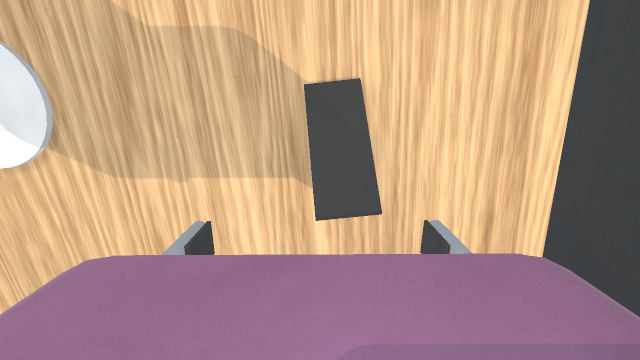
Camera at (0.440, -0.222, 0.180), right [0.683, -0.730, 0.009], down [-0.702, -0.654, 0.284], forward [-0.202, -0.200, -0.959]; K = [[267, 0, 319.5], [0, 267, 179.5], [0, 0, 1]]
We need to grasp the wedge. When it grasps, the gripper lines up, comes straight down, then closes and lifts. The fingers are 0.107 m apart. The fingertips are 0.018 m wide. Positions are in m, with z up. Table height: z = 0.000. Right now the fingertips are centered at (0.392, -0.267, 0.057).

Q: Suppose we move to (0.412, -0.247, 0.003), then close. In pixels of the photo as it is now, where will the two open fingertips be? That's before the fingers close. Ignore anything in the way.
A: (236, 159) and (395, 158)

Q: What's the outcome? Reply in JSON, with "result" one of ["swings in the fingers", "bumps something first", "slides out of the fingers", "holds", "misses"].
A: {"result": "holds"}

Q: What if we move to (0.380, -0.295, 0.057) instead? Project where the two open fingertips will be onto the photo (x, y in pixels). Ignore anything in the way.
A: (240, 282) and (437, 281)
